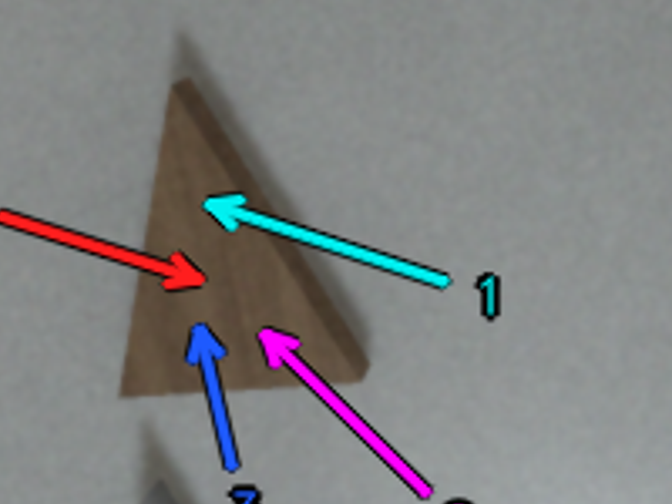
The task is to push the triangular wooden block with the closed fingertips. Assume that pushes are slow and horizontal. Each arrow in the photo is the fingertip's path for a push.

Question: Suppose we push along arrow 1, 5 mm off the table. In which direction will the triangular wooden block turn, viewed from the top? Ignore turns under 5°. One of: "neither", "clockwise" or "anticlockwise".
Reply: anticlockwise
